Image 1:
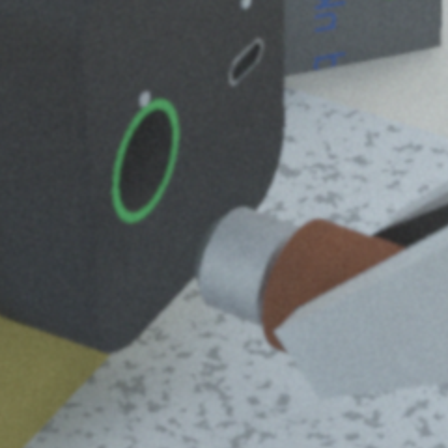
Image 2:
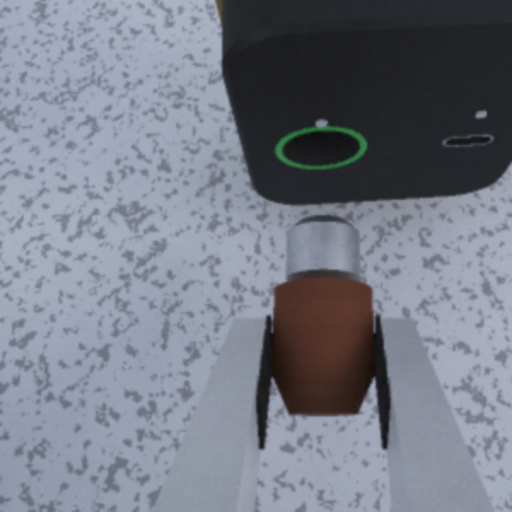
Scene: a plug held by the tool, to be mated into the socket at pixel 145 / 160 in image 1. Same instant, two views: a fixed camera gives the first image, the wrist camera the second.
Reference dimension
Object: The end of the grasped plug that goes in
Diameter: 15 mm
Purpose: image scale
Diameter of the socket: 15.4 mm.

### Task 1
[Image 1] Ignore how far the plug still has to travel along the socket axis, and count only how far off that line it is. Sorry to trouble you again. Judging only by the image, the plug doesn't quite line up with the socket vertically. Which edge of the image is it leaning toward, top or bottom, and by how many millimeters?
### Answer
Bottom, 9 mm

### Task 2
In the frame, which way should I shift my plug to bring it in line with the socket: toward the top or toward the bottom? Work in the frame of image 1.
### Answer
top

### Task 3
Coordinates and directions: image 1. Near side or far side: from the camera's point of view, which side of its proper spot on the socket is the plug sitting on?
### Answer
Far side

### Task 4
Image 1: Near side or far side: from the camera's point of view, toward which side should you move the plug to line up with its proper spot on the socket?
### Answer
Near side

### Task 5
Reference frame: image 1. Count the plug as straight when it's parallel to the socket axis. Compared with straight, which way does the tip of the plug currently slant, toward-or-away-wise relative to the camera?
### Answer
Away from the camera

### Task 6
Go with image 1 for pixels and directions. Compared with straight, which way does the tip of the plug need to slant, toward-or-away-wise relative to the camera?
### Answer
Toward the camera

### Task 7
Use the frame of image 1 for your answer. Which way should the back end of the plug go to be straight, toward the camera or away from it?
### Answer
Away from the camera, by 3°.

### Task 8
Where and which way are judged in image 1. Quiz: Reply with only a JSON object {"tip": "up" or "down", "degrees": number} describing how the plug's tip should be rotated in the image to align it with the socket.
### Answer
{"tip": "down", "degrees": 2}

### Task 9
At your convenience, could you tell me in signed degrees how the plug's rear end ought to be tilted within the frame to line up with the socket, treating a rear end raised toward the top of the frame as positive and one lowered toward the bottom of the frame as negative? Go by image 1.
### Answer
+2°

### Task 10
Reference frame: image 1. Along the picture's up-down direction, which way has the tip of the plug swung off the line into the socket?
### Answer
Upward
